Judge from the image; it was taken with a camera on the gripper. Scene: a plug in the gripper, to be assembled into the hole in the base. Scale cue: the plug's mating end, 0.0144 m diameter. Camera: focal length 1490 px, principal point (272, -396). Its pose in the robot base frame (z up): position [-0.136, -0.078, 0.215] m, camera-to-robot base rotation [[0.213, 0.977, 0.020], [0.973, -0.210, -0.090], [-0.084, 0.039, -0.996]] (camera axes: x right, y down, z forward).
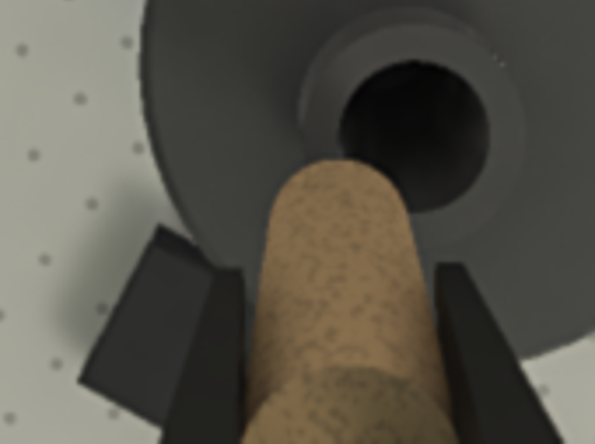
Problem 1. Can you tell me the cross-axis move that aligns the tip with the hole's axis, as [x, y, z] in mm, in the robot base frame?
[-4.8, 8.8, -1.2]

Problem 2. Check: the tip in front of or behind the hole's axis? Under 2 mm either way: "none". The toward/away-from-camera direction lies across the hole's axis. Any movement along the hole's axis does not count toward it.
Behind

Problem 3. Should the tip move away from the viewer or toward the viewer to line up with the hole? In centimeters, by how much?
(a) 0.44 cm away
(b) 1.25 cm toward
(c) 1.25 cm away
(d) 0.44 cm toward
d

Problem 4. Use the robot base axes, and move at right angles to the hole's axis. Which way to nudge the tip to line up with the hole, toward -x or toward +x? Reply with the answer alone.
-x

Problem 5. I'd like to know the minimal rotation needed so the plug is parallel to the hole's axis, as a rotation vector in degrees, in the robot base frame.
[-4, -1, 0]

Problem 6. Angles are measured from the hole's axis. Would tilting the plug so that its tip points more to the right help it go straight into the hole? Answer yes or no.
no

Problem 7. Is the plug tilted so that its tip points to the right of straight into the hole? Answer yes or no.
yes

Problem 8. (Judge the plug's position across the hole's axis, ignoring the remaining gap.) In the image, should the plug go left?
No

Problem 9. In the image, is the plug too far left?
Yes

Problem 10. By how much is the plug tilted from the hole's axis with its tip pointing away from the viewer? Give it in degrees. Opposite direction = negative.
-1
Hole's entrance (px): (414, 136)
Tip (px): (338, 228)
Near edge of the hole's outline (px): (394, 63)
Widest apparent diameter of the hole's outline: 154 px
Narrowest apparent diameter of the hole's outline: 151 px
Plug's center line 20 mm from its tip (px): (344, 340)
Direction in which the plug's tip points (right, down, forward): [0.02, -0.02, 1.00]
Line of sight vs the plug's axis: 24 degrees
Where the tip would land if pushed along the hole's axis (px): (334, 207)
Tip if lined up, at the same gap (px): (421, 155)
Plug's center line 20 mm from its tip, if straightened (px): (358, 331)
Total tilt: 4 degrees
